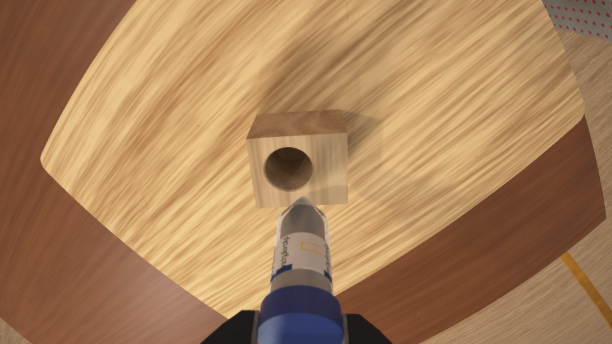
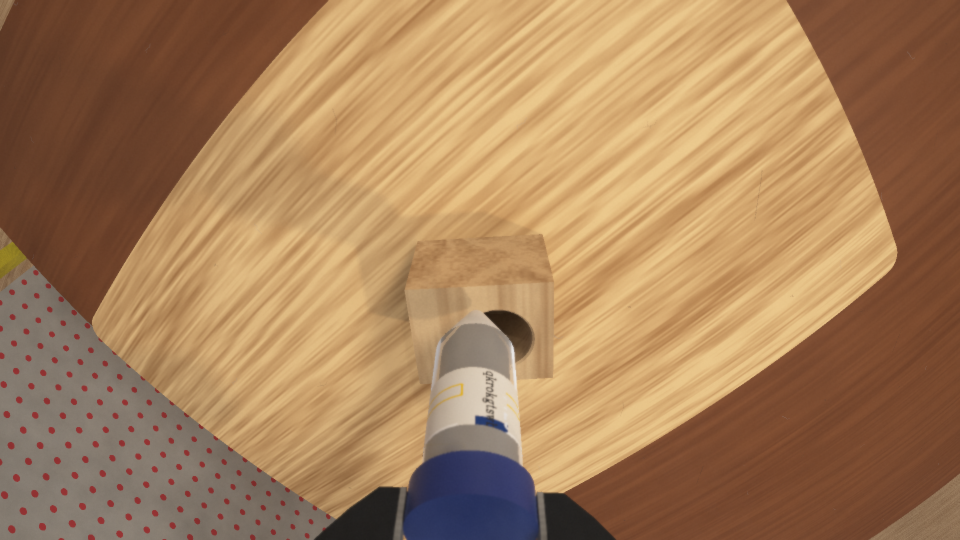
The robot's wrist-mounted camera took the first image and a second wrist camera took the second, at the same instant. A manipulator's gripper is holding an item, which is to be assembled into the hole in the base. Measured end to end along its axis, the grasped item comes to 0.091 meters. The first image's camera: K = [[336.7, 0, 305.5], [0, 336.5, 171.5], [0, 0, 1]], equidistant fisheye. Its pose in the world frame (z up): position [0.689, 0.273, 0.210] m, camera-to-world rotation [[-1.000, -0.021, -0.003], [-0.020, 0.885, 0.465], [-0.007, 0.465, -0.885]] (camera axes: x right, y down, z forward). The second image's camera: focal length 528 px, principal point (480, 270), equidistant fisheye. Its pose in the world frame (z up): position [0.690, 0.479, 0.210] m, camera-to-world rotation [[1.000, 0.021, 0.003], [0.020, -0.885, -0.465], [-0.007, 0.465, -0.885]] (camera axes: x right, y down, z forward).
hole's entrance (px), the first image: (288, 169)
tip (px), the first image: (303, 200)
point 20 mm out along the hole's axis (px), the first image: (286, 187)
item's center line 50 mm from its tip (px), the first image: (301, 261)
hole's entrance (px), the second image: (497, 340)
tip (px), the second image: (475, 317)
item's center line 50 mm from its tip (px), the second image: (473, 413)
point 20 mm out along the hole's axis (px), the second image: (499, 373)
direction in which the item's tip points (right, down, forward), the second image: [0.01, -0.47, 0.89]
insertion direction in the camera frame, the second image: [0.01, -0.47, 0.89]
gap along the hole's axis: 7.6 mm
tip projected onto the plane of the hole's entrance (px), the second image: (476, 306)
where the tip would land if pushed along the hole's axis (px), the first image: (303, 193)
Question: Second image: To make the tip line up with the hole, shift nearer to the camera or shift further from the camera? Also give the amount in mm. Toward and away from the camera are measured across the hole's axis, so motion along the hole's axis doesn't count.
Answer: further, 15.8 mm
